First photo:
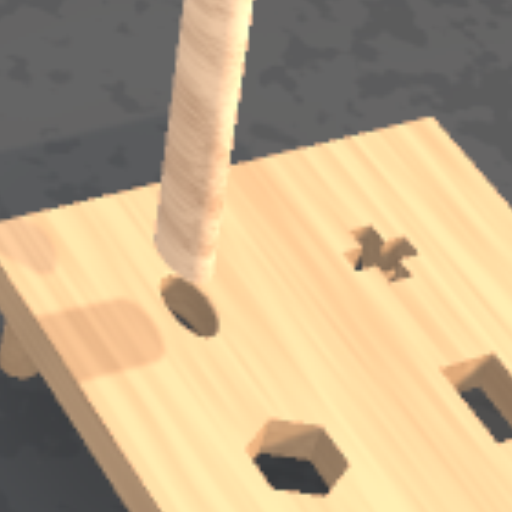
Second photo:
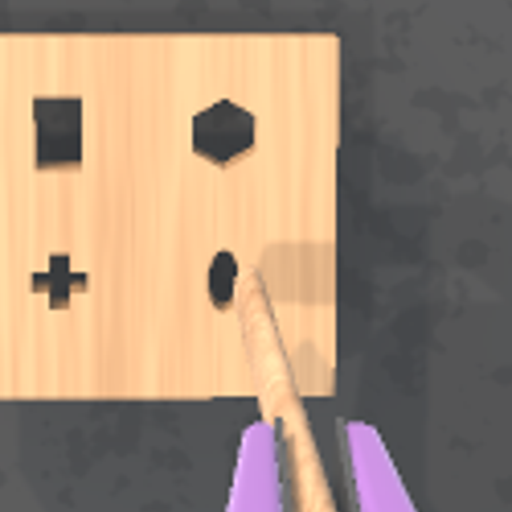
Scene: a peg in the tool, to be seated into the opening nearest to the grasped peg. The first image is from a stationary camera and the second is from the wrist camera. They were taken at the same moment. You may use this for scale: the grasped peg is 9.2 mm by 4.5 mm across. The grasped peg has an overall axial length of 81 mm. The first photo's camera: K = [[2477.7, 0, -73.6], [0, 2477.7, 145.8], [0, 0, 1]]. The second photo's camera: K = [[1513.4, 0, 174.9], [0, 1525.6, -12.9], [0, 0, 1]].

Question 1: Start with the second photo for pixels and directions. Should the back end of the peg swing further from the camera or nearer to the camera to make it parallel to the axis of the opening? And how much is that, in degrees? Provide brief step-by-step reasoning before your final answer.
If it were straight, the peg would be seen about 17° from end-on
It's seen about 23° from end-on
Its back end leans 23 - 17 = 6° further from the camera, so its tip points nearer to the camera
So: nearer, 6°
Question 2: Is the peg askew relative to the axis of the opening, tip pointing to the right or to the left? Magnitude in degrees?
left, 2°
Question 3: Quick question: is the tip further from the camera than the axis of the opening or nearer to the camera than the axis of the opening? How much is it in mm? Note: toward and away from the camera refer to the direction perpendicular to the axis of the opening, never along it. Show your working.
The second photo: tip at (249, 294), opening at (224, 281)
The first photo: tip at (183, 255), opening at (188, 304)
Let g be the gap along the axis, d the offset away from the second photo's camera, and s the offset to the right in the second photo
s ≈ 3.2 mm
In the second photo it looks 2.3 mm out along the axis: 0.28 g + 0.96 d - 0.02 s = 2.3
In the first photo it looks 4.6 mm out along the axis: 0.72 g + 0.43 d - 0.54 s = 4.6
Solving: g = 8.9 mm, d = -0.1 mm
So: nearer, 0.1 mm
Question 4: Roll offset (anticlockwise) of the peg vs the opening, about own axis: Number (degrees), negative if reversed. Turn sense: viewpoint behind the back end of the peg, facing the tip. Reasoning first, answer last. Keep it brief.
Across its tip, its midline runs from (233, 294) to (264, 294)
Matched to the opening, that would run from (233, 294) to (264, 294)
So it's rolled about 0°
So: 0
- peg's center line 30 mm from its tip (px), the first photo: (215, 16)
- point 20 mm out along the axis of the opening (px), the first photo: (228, 166)
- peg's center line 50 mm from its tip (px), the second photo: (299, 469)
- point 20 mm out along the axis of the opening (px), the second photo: (230, 323)
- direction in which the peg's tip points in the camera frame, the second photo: [-0.06, -0.18, 0.98]
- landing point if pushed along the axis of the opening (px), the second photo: (245, 277)
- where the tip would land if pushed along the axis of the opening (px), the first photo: (166, 316)
